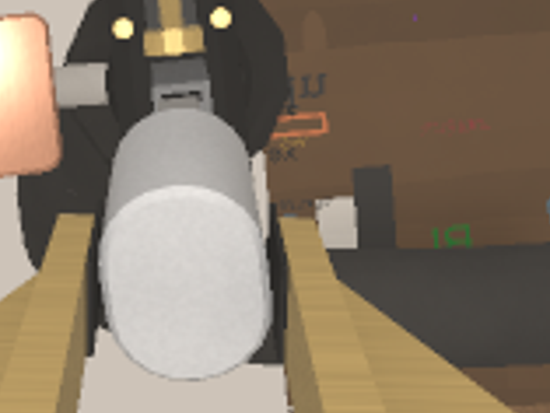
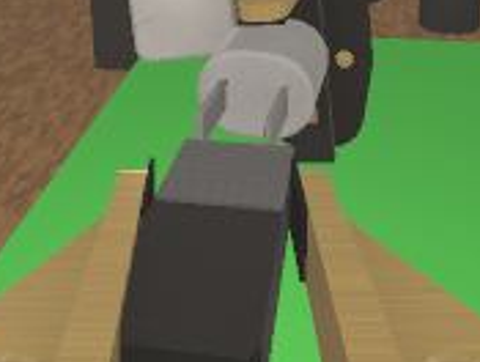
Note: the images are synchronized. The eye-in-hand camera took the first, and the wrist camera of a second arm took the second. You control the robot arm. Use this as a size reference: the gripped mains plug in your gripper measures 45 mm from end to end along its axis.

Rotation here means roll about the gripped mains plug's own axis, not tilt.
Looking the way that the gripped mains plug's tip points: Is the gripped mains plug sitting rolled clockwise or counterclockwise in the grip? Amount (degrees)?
Counterclockwise, 8°

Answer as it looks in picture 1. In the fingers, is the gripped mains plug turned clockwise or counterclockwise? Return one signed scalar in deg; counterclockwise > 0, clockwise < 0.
8

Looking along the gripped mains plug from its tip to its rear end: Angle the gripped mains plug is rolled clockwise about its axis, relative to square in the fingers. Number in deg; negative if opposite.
8

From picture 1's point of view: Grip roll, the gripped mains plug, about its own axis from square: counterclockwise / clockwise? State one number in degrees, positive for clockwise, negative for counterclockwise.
-8
